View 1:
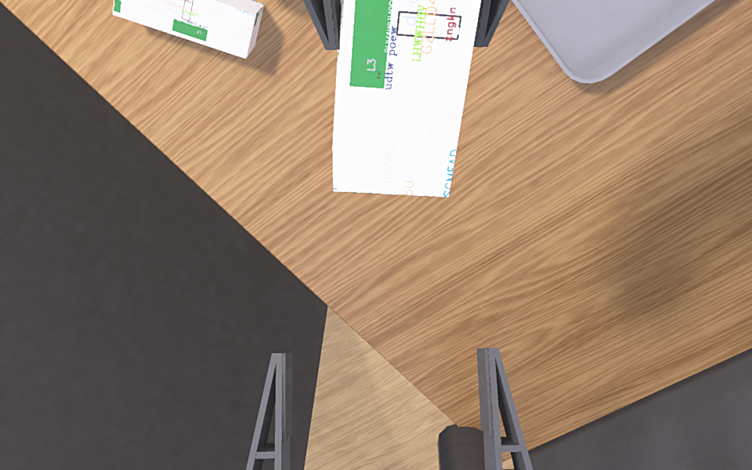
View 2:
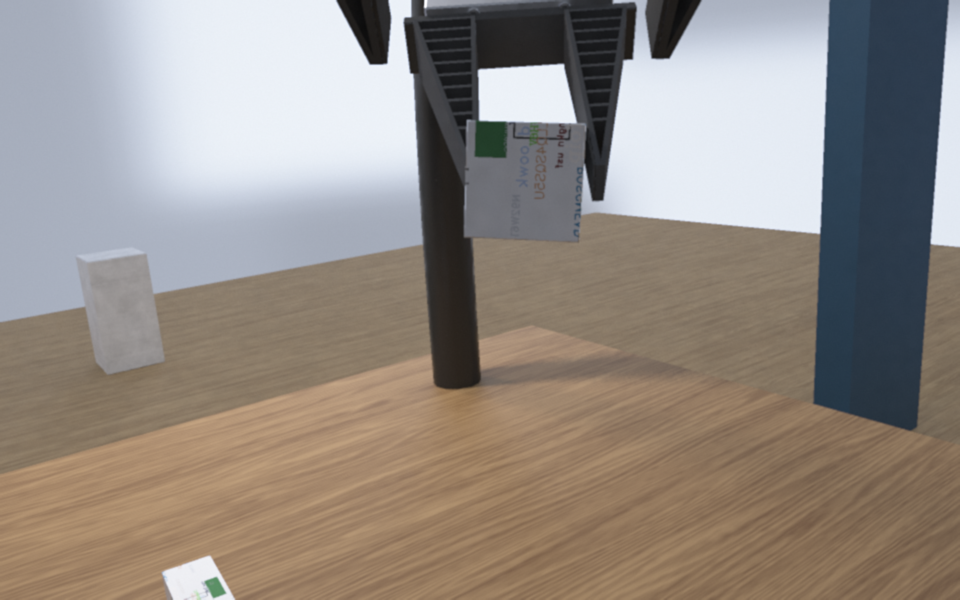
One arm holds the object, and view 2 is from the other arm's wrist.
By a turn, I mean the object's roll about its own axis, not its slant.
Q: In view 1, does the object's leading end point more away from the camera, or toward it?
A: away
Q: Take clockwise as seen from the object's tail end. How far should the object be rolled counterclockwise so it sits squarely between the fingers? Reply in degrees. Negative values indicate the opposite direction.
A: -5.2
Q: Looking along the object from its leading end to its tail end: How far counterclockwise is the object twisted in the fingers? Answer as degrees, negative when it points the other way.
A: -5.2
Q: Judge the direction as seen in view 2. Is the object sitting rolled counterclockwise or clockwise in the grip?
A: clockwise
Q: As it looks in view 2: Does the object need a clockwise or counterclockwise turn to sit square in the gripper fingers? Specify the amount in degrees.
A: counterclockwise, 5.2°
